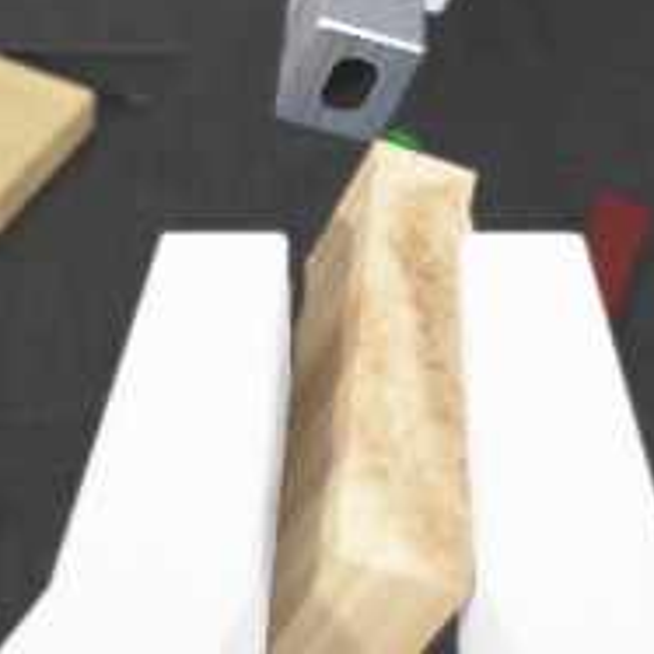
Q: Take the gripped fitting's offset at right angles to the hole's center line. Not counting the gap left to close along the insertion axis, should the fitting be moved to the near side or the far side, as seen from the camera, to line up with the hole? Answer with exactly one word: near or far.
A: near

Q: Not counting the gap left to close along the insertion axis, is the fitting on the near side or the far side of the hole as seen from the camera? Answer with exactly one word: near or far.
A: far

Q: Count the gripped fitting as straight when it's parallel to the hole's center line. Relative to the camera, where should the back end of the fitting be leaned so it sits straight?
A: Away from the camera

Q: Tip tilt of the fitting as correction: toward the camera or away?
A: As correction, the tip should be tilted 4° toward the camera.

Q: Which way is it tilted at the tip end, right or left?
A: right

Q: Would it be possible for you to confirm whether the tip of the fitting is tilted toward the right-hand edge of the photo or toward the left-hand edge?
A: It is tilted toward the right-hand edge.

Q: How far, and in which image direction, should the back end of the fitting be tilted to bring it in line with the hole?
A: 3° to the right

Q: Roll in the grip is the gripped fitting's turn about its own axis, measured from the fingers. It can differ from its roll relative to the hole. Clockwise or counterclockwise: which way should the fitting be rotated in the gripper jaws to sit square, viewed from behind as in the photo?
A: Counterclockwise

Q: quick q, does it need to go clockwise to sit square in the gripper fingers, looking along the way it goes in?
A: no

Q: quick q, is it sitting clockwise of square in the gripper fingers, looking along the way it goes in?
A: yes

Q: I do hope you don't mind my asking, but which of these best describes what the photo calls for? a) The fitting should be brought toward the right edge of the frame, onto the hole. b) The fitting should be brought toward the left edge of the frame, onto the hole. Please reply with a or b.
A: b

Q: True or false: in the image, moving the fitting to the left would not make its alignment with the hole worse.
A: True

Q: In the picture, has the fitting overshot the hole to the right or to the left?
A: It has overshot to the right.
